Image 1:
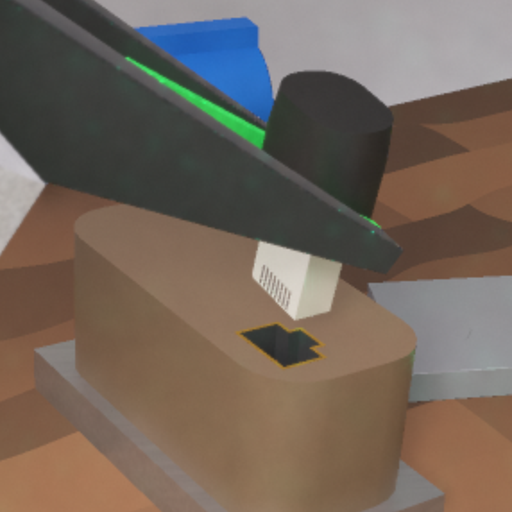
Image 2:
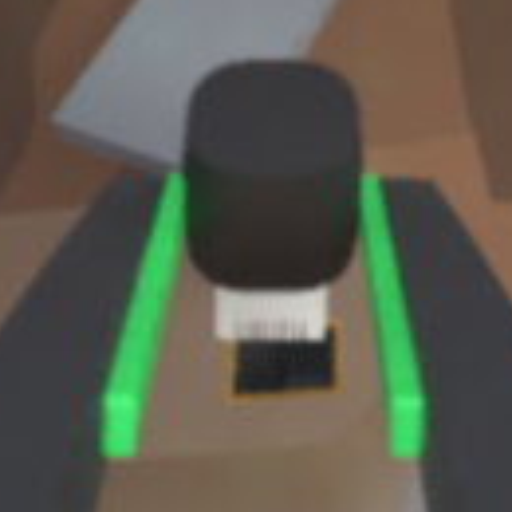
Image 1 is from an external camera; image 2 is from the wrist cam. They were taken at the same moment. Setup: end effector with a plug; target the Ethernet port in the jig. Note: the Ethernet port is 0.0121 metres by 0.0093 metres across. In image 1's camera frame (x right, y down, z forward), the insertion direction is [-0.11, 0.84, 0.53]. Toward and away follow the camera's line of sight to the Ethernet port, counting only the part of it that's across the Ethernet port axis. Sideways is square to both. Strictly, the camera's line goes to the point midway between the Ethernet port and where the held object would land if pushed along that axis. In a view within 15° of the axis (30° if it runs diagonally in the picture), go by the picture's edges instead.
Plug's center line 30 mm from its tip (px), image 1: [332, 120]
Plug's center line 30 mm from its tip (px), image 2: [273, 134]
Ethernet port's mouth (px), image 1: [280, 345]
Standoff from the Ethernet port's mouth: 8.4 mm
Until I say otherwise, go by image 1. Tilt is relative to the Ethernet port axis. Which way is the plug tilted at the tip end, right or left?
Left
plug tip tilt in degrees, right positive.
-7.2
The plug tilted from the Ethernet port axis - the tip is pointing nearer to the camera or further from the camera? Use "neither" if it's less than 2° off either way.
Further
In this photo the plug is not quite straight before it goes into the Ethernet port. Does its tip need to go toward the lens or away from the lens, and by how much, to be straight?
Toward the lens, 9.0°
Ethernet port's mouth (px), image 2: [284, 360]
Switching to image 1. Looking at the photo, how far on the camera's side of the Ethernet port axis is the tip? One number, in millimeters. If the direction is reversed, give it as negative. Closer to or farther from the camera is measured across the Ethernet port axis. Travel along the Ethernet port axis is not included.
-0.7
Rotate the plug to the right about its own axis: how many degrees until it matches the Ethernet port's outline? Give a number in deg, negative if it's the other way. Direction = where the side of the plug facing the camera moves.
-0.9
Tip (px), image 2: [271, 310]
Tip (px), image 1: [290, 294]
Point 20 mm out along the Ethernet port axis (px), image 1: [290, 225]
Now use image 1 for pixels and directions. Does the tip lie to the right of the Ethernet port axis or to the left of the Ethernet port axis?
Right
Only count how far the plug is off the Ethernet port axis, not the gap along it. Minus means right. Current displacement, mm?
-0.9 mm
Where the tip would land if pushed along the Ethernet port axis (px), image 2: [285, 350]
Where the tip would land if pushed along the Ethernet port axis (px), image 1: [286, 343]
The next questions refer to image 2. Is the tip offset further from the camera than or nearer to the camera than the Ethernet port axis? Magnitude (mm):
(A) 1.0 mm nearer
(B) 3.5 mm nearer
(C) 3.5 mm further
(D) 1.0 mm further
D
